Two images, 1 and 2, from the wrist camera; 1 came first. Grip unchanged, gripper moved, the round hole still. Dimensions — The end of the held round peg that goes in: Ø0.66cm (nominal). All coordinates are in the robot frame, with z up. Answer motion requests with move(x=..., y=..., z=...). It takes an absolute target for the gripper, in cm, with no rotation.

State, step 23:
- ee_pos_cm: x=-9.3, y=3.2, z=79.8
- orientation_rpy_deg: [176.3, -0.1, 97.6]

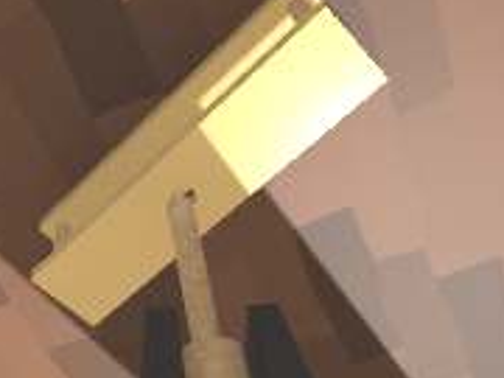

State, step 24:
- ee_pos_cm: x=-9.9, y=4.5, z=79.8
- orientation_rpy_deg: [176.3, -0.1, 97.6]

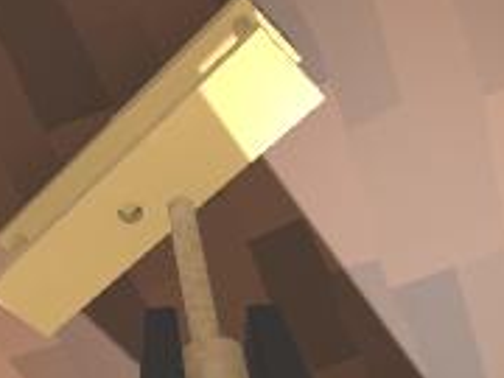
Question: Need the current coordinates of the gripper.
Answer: x=-9.9, y=4.5, z=79.8

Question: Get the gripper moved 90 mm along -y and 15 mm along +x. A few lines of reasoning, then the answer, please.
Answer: Now at x=-9.9, y=4.5, z=79.8
Move by x=1.5, y=-9.0, z=0.0
x: -9.9 + 1.5 = -8.4
y: 4.5 - 9.0 = -4.5
z: 79.8 + 0.0 = 79.8
So: move(x=-8.4, y=-4.5, z=79.8)
